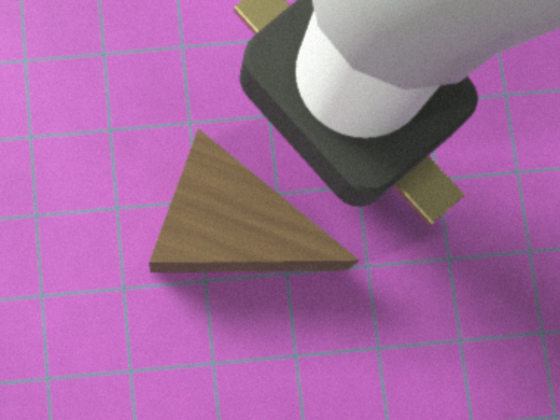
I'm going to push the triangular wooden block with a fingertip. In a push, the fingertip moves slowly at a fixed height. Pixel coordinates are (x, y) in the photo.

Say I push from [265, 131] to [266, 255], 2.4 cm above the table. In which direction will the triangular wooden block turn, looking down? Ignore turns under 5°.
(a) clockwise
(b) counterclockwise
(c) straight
a
